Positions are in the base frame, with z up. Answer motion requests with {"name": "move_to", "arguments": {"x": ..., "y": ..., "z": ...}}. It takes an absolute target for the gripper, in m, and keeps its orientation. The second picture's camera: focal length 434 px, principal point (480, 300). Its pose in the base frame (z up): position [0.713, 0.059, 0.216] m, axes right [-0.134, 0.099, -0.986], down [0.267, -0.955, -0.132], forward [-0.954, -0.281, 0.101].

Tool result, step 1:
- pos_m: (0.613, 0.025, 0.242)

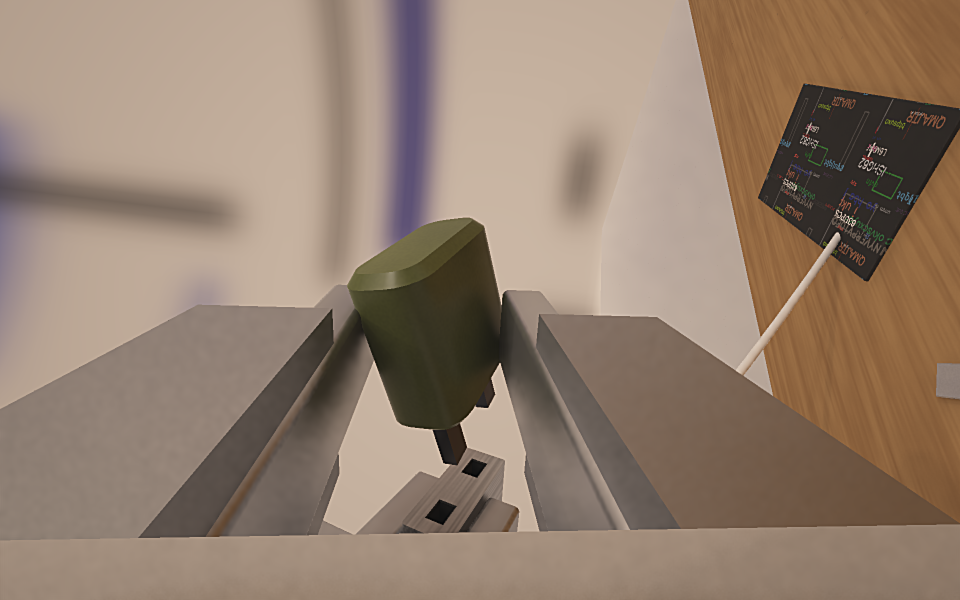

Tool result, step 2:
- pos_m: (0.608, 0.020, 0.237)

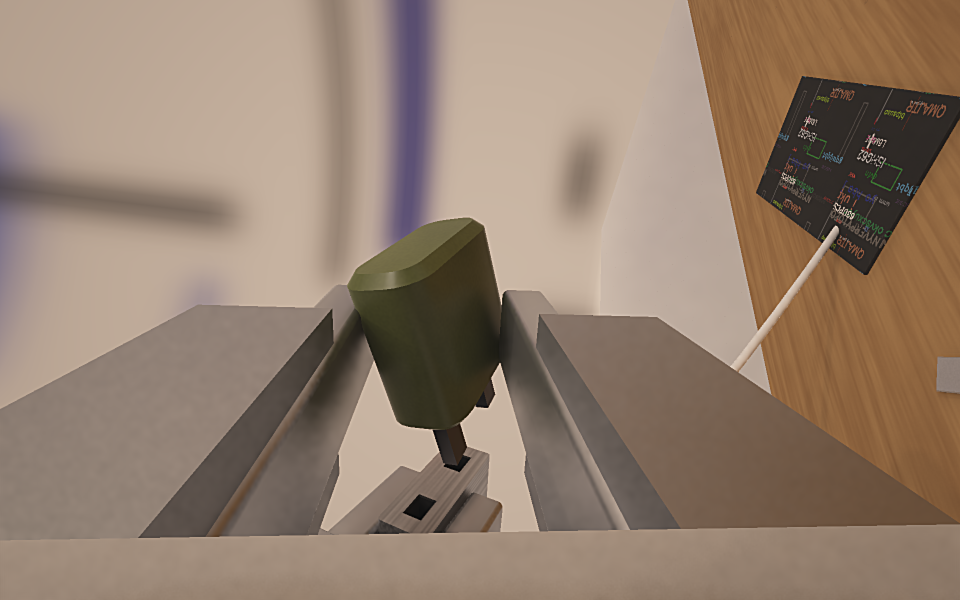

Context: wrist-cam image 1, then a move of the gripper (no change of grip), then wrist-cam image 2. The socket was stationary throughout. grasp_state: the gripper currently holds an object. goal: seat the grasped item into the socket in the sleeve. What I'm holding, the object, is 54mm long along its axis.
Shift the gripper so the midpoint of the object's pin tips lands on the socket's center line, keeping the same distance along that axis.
{"name": "move_to", "arguments": {"x": 0.607, "y": 0.020, "z": 0.246}}
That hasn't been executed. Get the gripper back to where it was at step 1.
{"name": "move_to", "arguments": {"x": 0.613, "y": 0.025, "z": 0.242}}
